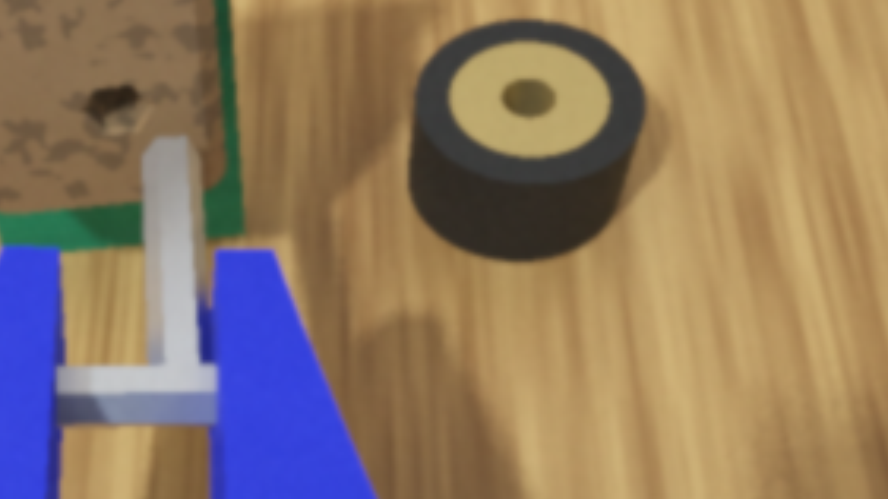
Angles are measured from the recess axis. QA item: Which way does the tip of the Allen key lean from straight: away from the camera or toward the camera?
The tip leans 5° away from the camera.

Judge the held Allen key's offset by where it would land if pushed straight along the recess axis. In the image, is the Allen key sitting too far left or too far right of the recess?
Right

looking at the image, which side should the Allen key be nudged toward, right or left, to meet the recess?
left

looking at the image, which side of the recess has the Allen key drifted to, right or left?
right

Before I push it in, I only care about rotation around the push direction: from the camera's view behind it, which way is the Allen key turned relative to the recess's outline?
Clockwise

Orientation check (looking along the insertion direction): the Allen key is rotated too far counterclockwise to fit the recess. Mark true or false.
False

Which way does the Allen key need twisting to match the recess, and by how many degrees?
Counterclockwise, 7°

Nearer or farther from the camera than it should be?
farther

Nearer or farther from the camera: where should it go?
nearer
